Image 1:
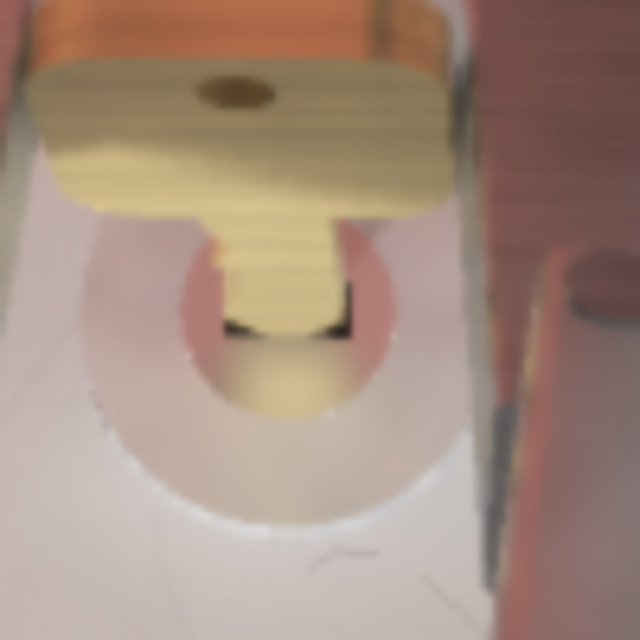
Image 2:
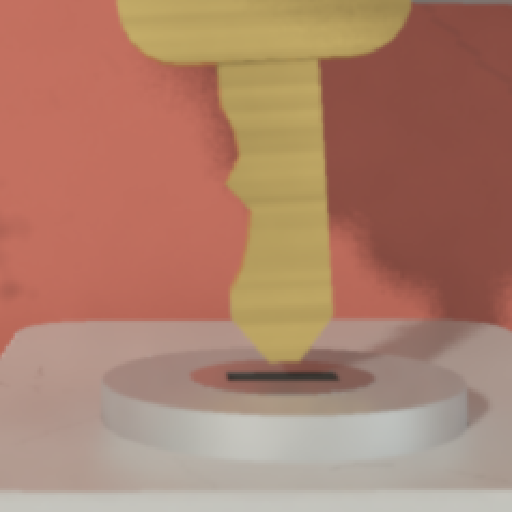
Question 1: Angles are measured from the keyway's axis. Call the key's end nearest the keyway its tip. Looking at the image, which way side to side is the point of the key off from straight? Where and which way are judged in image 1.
Right
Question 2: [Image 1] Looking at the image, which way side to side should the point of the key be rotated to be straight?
Left
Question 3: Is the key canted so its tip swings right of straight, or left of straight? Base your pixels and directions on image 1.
Right
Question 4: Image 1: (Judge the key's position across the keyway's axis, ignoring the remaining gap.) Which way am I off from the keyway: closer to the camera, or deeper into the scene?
Closer to the camera.
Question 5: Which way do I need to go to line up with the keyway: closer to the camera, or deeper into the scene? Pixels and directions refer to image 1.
Deeper into the scene.
